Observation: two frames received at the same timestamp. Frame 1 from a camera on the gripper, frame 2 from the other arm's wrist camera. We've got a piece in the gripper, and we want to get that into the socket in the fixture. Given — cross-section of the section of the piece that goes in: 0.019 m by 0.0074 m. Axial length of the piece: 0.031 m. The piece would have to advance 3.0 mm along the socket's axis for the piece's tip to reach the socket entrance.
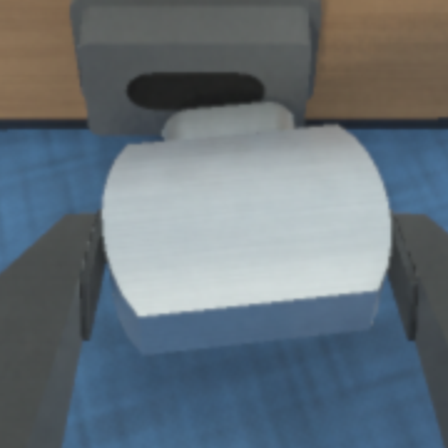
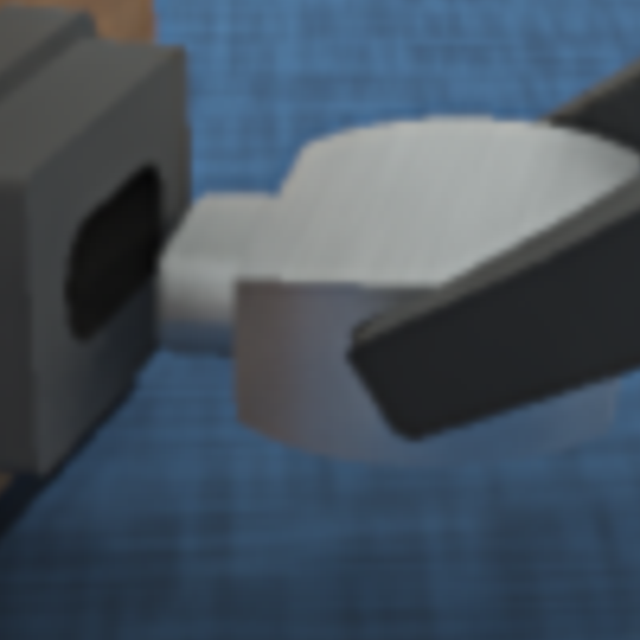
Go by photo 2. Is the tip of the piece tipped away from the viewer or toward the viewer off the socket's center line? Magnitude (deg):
6.2° toward
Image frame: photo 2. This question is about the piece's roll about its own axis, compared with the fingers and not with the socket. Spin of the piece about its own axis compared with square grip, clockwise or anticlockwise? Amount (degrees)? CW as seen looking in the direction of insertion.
0.0°
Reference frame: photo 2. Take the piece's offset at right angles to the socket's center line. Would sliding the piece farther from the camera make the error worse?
Yes
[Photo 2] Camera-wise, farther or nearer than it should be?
Farther
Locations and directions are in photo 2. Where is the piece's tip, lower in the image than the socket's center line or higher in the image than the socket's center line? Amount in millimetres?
1.2 mm lower
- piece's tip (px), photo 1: (227, 121)
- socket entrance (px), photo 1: (195, 91)
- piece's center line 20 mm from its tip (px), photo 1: (246, 242)
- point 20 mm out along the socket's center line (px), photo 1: (193, 211)
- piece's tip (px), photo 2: (182, 272)
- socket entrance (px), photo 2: (116, 250)
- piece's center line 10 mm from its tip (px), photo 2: (325, 277)
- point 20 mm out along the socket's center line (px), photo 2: (402, 273)
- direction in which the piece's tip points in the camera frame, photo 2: [-1.00, -0.04, -0.05]
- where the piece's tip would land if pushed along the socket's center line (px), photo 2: (140, 269)
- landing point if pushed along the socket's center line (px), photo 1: (227, 104)
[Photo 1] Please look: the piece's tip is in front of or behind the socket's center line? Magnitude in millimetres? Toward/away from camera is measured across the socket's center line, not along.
3.0 mm behind
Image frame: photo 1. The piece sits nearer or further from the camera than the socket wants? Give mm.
Further, 3.0 mm.
